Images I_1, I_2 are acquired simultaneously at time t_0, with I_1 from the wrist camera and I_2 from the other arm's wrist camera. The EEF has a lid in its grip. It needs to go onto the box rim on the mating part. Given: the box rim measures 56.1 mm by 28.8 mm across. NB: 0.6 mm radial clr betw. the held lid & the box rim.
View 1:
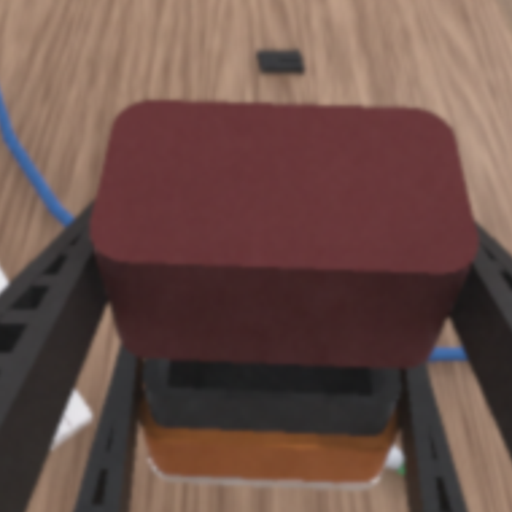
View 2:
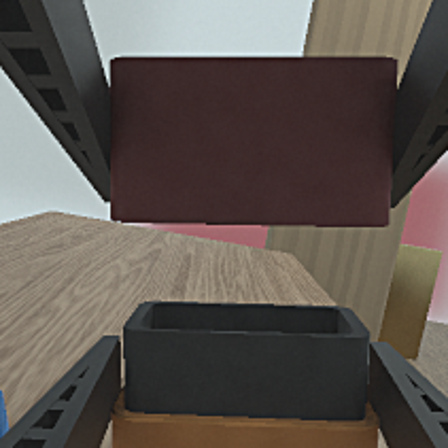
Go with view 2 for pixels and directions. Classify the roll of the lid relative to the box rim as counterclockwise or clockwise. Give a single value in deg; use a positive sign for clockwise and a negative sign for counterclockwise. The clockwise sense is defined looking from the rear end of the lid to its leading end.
0
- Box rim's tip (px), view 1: (271, 335)
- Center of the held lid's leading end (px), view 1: (275, 281)
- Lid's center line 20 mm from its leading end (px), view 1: (279, 225)
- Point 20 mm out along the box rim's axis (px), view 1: (274, 291)
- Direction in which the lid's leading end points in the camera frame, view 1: [0.00, 0.71, 0.71]
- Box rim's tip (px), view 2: (244, 317)
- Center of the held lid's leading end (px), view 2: (247, 218)
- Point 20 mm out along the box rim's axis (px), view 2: (246, 236)
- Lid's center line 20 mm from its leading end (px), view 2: (249, 134)
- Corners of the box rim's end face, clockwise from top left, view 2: (142, 300), (349, 306), (374, 337), (119, 329)
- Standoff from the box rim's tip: 24.3 mm
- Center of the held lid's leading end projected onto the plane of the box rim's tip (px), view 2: (244, 317)
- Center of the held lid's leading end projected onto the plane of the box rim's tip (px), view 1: (271, 335)
